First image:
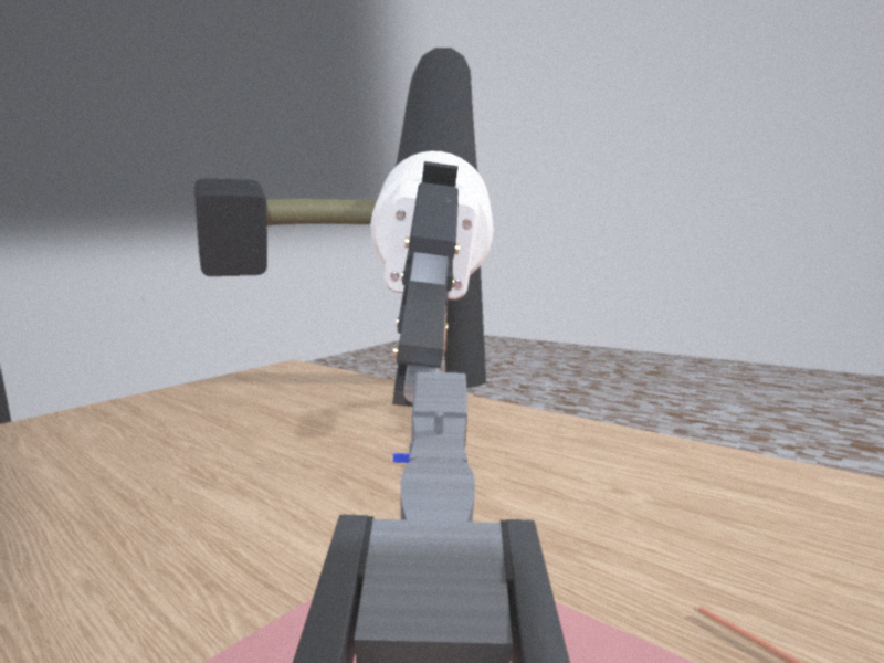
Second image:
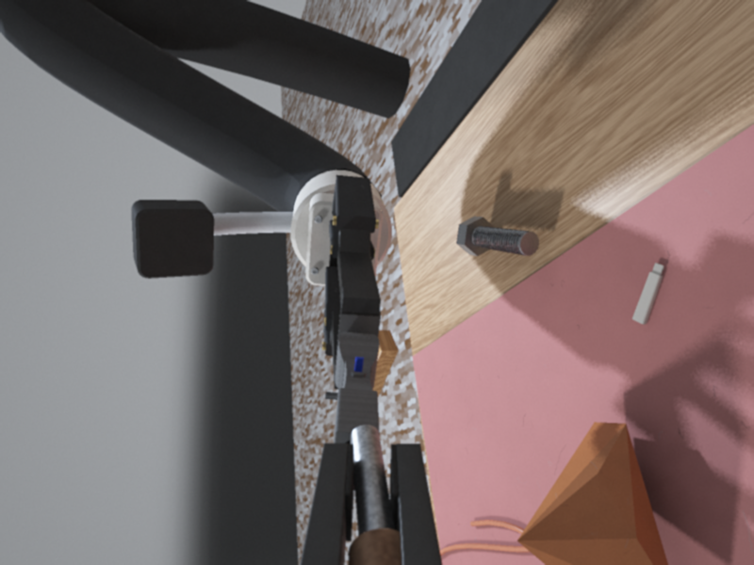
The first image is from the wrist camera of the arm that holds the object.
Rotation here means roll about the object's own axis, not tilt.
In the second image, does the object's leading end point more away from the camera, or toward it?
toward
